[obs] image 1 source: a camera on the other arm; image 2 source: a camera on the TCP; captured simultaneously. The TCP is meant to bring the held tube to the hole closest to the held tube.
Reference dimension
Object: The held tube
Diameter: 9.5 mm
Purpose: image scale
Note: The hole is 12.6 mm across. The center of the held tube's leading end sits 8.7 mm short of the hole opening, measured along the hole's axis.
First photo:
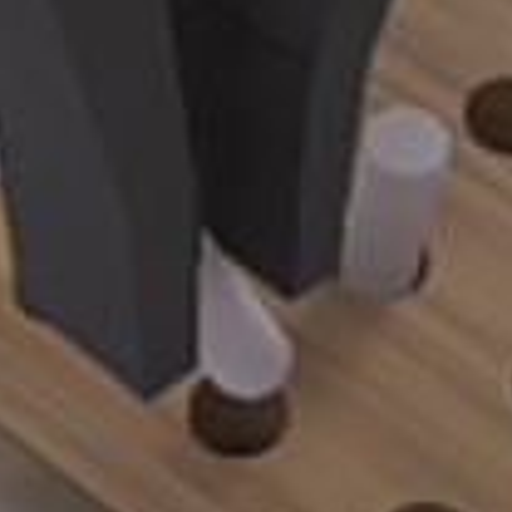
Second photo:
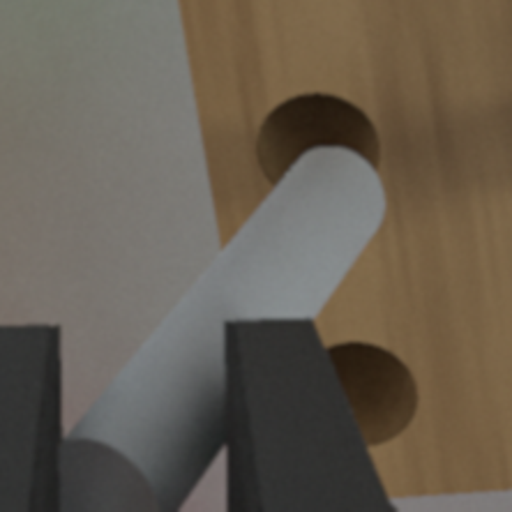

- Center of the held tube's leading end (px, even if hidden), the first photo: (252, 360)
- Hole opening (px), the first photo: (238, 412)
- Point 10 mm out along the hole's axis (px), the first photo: (243, 372)
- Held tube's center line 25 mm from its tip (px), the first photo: (203, 302)
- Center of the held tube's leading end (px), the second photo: (341, 189)
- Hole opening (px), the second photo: (318, 149)
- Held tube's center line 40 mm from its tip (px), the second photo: (144, 444)
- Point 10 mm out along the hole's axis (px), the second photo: (316, 203)
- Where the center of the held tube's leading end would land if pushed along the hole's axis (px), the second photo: (341, 142)
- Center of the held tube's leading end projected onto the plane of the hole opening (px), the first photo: (247, 395)
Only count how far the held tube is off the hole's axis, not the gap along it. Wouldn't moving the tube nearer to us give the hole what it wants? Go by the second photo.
No
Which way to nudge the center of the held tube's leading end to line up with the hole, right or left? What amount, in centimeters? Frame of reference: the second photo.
Left, 0.2 cm
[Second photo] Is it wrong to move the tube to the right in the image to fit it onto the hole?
Yes
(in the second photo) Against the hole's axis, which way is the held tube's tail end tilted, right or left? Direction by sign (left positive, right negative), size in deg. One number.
21
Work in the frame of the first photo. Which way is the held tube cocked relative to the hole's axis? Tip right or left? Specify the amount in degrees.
Right, 14°
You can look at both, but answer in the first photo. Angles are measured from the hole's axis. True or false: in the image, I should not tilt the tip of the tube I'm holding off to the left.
False
